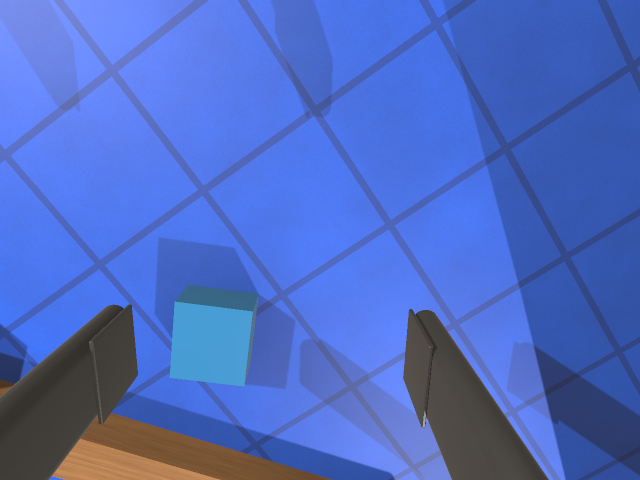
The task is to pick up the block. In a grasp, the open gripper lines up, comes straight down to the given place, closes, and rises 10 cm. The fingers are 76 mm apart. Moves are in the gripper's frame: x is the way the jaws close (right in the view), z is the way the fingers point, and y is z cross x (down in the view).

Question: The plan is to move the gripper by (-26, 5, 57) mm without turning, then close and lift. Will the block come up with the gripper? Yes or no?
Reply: Yes
